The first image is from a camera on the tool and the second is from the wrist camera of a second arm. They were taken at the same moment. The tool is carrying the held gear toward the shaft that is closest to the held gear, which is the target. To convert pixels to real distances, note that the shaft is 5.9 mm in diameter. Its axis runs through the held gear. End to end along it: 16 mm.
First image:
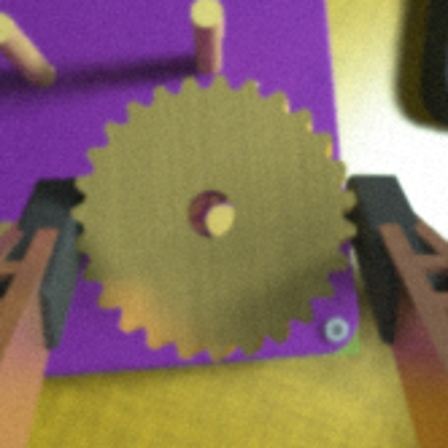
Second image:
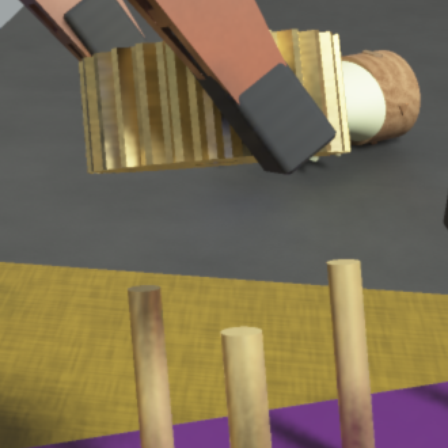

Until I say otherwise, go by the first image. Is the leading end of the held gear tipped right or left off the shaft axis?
Right

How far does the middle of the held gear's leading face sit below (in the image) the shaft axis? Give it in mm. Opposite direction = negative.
2

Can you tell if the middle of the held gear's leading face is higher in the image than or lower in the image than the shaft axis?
Lower

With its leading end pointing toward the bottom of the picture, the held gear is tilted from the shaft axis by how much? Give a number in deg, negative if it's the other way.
2

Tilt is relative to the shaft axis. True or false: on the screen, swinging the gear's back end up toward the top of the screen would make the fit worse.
True
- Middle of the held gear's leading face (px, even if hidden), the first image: (224, 223)
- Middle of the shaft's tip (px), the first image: (223, 220)
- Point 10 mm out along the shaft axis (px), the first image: (223, 217)
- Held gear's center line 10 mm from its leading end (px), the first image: (216, 217)
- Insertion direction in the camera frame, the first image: [0.01, 0.15, 0.99]
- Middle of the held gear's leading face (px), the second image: (216, 163)
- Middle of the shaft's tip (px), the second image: (241, 331)
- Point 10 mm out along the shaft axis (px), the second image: (235, 263)
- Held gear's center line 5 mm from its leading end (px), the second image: (213, 128)
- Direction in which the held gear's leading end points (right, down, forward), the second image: [0.07, 0.99, -0.09]
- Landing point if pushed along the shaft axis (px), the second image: (230, 332)
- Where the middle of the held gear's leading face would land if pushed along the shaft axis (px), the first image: (223, 230)

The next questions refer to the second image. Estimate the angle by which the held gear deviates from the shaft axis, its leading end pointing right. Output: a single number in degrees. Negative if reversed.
1

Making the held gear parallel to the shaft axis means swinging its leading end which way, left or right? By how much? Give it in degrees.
1° left
